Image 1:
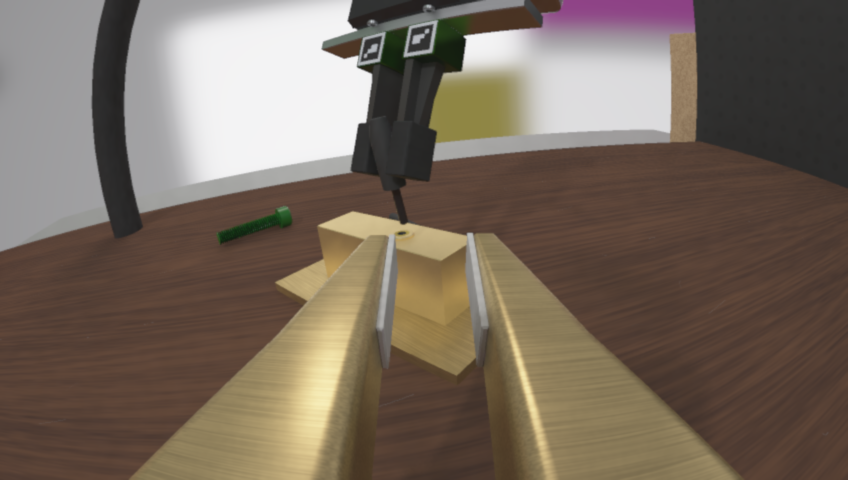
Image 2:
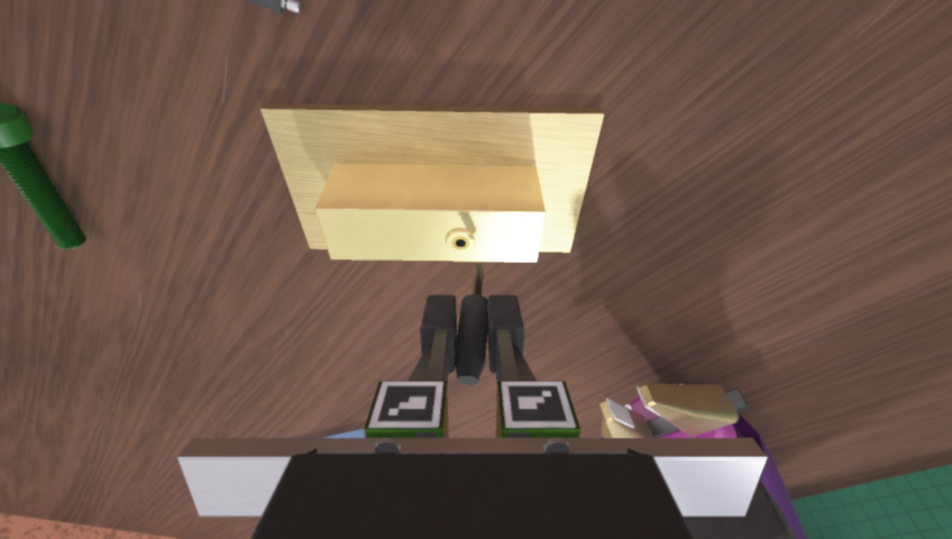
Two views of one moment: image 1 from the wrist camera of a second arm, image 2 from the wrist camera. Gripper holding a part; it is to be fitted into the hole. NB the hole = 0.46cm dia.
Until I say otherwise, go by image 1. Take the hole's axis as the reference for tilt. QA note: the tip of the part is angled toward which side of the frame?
Right
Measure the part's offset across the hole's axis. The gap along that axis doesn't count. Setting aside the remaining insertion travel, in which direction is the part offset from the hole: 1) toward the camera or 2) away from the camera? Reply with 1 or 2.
1
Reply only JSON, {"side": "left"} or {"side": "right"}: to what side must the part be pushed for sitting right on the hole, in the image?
{"side": "left"}
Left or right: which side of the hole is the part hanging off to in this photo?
right
